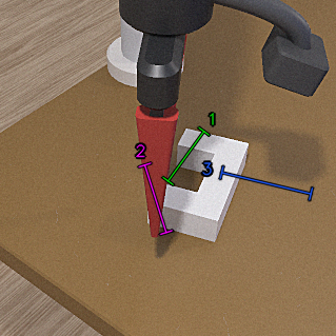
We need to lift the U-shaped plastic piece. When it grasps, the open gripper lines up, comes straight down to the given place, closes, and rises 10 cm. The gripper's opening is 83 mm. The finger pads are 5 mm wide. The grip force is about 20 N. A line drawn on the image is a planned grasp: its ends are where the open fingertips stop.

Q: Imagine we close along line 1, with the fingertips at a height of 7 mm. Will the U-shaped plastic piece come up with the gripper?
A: Yes.
